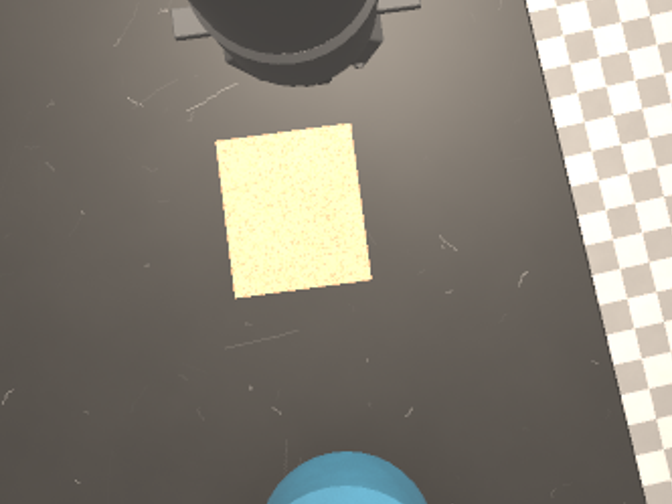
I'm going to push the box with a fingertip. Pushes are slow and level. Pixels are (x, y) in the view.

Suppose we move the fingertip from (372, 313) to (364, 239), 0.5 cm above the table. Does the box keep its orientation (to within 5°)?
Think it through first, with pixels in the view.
In the view, it goes mostly up.
The center of mass is at (300, 207). Projected to the push's height, it's at (305, 204).
The push's line passes right of the center of mass.
Pushing up, right of the center of mass, turns it counterclockwise.
Answer: No
